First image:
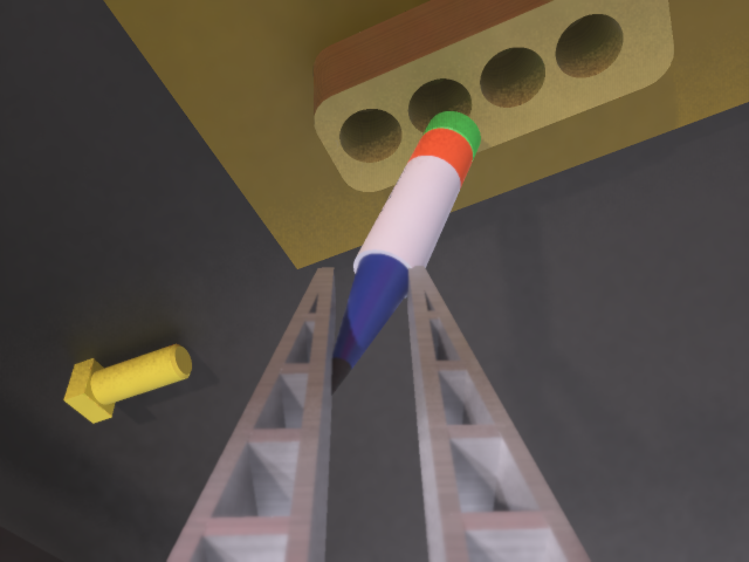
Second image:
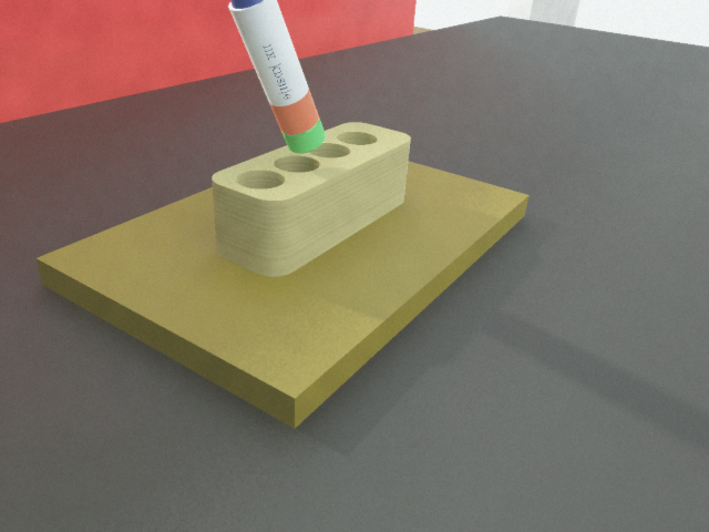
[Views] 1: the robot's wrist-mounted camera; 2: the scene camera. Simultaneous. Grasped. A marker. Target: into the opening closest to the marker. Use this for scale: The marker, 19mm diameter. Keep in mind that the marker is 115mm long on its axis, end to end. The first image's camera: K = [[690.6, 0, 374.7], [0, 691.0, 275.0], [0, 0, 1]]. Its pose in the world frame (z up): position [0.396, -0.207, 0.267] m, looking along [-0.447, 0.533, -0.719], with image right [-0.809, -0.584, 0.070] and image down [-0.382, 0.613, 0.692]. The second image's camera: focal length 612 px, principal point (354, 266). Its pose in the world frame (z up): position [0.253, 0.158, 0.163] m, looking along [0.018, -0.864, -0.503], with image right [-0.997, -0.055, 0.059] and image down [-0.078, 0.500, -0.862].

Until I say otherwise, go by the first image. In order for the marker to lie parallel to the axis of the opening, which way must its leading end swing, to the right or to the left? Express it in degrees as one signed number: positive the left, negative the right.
24
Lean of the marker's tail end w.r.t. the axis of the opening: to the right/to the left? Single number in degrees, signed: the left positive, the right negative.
24
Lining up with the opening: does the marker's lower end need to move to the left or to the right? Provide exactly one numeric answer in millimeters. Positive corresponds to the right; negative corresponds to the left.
-2.5
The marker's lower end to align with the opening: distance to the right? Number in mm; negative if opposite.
-2.5
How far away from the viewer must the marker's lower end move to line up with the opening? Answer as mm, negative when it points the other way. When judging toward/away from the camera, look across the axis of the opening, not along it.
-4.3
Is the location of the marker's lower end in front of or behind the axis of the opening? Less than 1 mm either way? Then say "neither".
Behind
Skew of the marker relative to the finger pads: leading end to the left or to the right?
Right
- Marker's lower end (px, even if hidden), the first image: (454, 133)
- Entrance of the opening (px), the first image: (440, 108)
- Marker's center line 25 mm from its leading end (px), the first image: (433, 176)
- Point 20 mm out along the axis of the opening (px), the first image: (448, 139)
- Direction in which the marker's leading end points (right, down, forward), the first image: [0.35, -0.68, 0.64]
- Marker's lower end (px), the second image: (307, 142)
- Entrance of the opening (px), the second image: (297, 163)
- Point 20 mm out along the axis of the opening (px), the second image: (297, 124)
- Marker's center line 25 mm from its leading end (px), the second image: (289, 97)
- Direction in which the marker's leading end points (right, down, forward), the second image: [0.27, 0.67, 0.69]
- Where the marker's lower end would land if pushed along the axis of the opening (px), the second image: (306, 164)
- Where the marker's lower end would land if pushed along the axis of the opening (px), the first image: (449, 116)
